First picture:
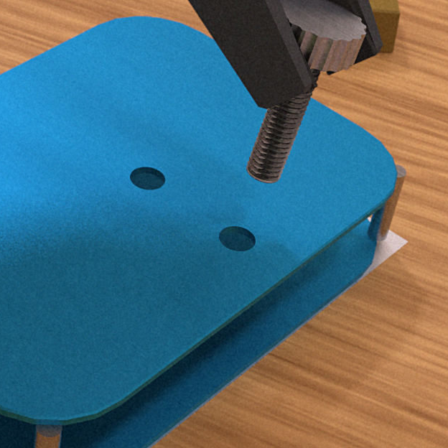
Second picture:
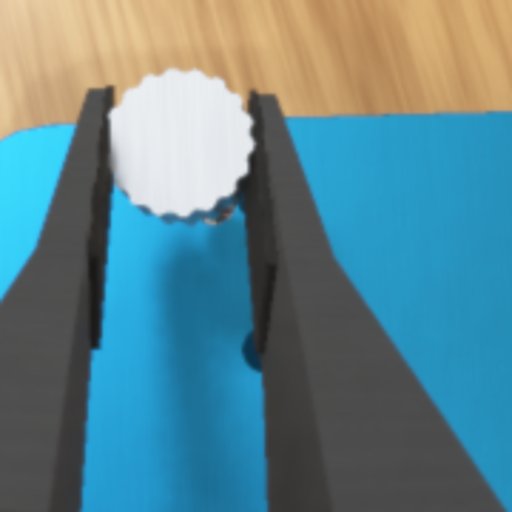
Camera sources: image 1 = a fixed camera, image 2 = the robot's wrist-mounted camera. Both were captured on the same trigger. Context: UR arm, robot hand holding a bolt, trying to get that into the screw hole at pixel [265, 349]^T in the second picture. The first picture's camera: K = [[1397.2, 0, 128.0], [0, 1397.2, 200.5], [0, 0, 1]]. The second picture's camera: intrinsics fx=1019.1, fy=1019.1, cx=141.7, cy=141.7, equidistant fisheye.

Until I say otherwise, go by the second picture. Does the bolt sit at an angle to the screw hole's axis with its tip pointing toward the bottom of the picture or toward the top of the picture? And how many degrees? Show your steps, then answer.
Tip at (213, 201)
30 mm back along its center line: (188, 159)
If it were straight, that would be at (227, 165)
The difference has a component of 7.2 px toward the top of the picture
At about 7.28 px/mm, that's 7.2 / 7.28 = 1.0 mm
Its tail end leans asin(1.0 / 30) = 2° that way, so its tip points toward the bottom of the picture
Answer: down, 2°
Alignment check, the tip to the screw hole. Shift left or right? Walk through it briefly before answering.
Tip at (213, 201), screw hole at (265, 349)
Gap along the axis ≈ 12.3 mm
Pushed straight in, it lands at (209, 212)
Its miss has a component of 55.0 px left
Scale that way ≈ 5.73 px/mm
Offset = 55.0 / 5.73 = 9.6 mm
Answer: right
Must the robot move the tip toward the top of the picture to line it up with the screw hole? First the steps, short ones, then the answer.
Tip at (213, 201), screw hole at (265, 349)
Gap along the axis ≈ 12.3 mm
Pushed straight in, it lands at (209, 212)
Its miss has a component of 137.5 px toward the top of the picture
Scale that way ≈ 5.72 px/mm
Offset = 137.5 / 5.72 = 24.0 mm
Answer: no
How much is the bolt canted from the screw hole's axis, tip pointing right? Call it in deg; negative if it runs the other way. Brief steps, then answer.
Tip at (213, 201)
30 mm back along its center line: (188, 159)
If it were straight, that would be at (227, 165)
The difference has a component of 39.3 px left
At about 7.41 px/mm, that's 39.3 / 7.41 = 5.3 mm
Its tail end leans asin(5.3 / 30) = 10° that way, so its tip points right
Answer: +10
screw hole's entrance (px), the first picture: (147, 178)
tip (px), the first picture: (262, 173)
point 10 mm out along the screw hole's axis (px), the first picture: (152, 144)
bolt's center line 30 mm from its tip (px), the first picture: (306, 57)
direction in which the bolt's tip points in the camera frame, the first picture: [-0.25, 0.80, 0.55]
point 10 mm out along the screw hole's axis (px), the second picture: (272, 348)
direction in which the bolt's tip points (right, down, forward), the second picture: [0.18, 0.25, 0.95]
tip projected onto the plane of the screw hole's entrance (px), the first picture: (253, 215)
